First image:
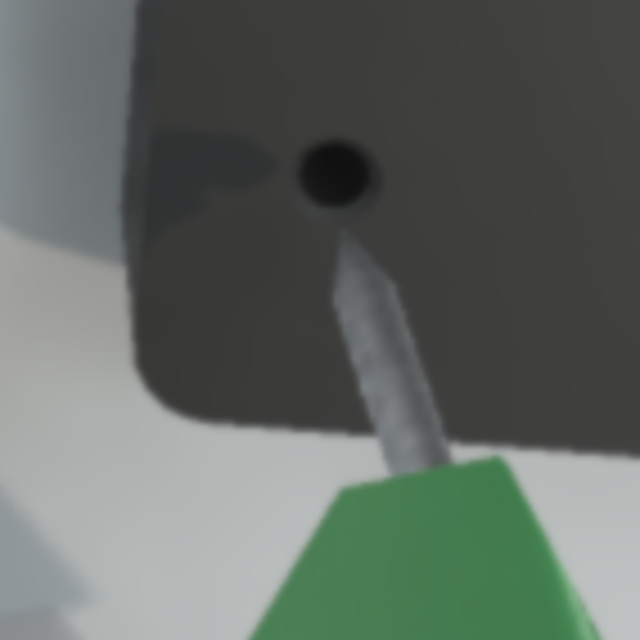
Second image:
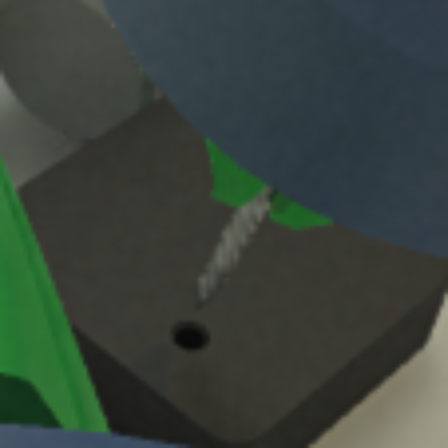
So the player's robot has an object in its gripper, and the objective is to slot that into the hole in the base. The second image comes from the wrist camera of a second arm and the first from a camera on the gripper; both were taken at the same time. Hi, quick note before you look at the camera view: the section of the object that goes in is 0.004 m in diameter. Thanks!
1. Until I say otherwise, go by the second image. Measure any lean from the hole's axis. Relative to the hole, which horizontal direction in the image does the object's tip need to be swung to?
Right

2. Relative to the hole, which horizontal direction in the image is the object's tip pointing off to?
Left

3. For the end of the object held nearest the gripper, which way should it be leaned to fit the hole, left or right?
left
